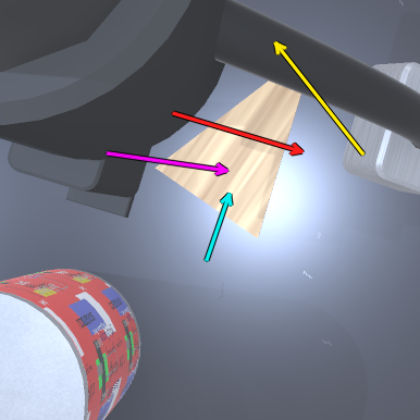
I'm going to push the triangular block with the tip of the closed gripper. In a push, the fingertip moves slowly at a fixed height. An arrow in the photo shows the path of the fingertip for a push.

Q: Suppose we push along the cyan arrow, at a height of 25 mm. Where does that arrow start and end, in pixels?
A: From (206, 259) to (229, 194)

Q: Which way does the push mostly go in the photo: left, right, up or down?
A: up

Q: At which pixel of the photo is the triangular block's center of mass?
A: (244, 153)

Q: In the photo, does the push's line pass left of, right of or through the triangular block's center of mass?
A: Through it

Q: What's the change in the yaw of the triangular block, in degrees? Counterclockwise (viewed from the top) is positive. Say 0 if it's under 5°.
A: 0
